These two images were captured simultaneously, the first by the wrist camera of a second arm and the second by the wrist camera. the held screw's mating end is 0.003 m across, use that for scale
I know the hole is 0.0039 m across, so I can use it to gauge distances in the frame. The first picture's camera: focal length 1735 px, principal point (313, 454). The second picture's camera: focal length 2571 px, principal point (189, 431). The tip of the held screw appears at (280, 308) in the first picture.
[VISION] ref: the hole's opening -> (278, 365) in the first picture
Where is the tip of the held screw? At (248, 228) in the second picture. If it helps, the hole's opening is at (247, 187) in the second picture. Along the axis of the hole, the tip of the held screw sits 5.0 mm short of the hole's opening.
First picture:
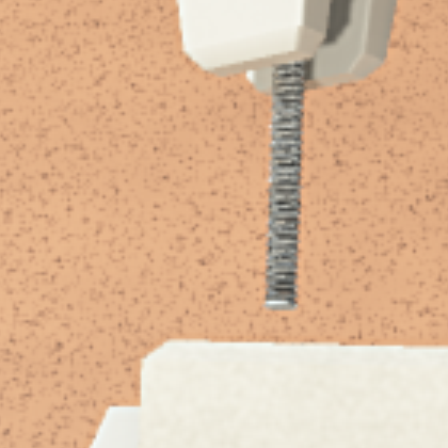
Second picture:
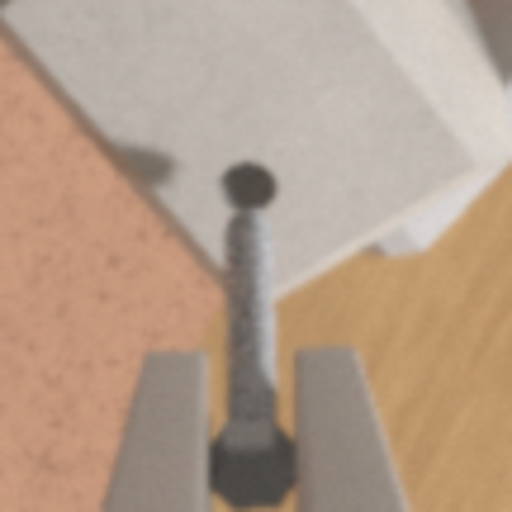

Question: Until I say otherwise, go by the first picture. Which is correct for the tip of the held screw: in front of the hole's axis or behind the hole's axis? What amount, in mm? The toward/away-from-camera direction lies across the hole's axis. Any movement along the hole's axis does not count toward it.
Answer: 0.0 mm
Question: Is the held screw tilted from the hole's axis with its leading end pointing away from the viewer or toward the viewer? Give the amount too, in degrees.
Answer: 0°
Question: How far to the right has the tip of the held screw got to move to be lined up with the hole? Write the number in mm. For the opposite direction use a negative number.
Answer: 0.0
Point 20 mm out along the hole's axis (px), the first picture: (286, 136)
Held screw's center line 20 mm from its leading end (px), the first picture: (288, 79)
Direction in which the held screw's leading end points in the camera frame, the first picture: [-0.03, 1.00, -0.08]
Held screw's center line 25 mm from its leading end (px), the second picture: (252, 467)
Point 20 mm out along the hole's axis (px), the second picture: (250, 364)
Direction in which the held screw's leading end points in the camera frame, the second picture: [0.01, -0.60, 0.80]
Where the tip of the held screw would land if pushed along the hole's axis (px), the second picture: (247, 187)
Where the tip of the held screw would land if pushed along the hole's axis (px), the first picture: (278, 365)
